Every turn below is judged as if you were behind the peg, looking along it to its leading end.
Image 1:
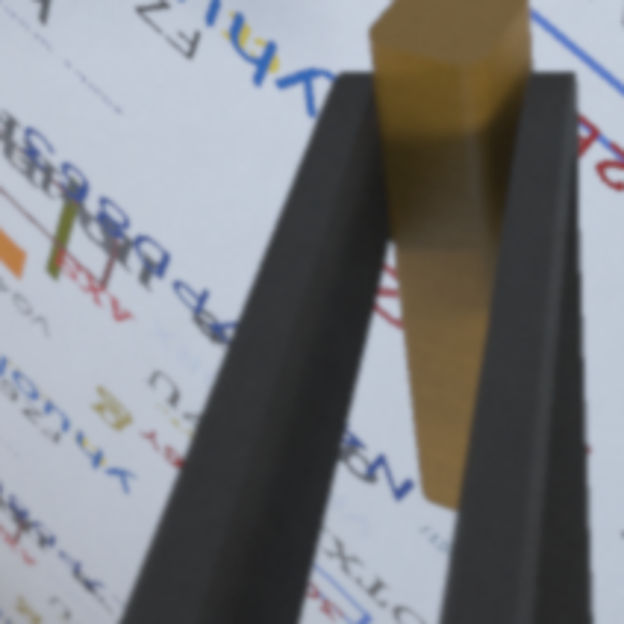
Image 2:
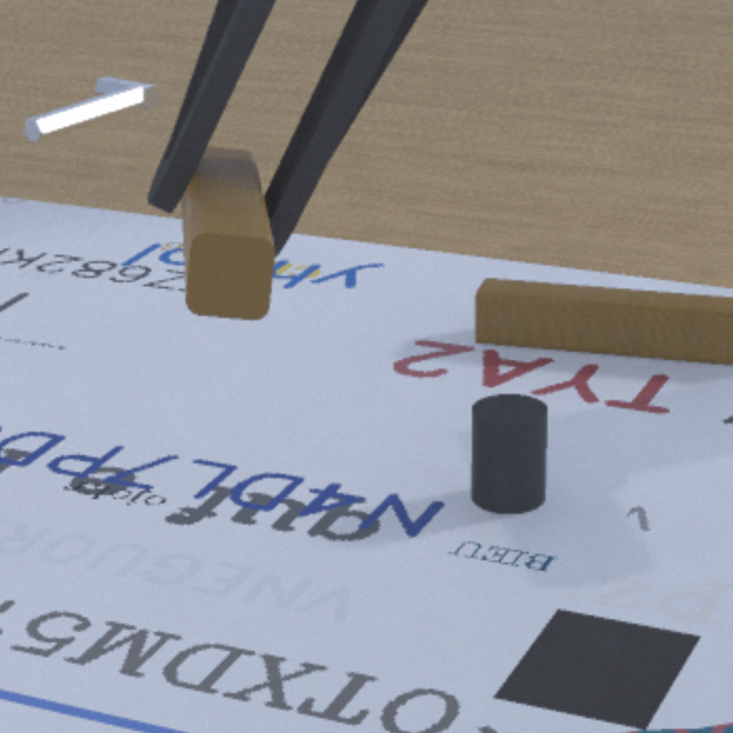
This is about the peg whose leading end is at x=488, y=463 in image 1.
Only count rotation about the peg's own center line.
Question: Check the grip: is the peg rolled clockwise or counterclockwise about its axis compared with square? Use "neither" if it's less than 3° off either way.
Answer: clockwise
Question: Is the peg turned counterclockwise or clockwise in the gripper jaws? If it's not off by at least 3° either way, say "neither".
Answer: clockwise
